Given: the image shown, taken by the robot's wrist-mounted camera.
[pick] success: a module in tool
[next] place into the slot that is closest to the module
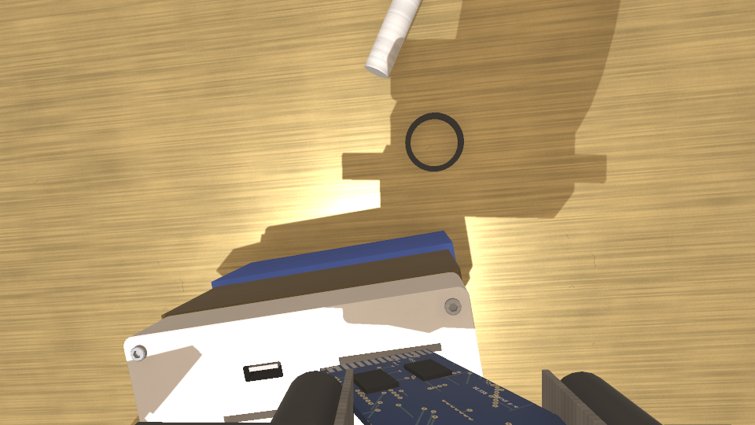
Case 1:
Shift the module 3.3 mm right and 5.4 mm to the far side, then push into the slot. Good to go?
No. Tilt the module's back end 29° left and 11° to the far side, pivoting on its tip. Roll it 10° counterclockwise, as seen from its back end. Then make that move, and push it straight in.
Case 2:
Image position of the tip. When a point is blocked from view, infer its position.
[376, 360]
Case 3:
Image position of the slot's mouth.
[389, 354]
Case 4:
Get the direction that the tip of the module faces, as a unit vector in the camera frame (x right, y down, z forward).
[-0.43, 0.03, 0.90]
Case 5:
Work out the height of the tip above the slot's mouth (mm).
17.8
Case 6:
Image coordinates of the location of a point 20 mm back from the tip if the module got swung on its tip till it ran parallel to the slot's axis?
[368, 402]
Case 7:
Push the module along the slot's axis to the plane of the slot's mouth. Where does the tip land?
[381, 335]
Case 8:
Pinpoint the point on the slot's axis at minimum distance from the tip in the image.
[386, 382]
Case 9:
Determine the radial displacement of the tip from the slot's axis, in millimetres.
6.3
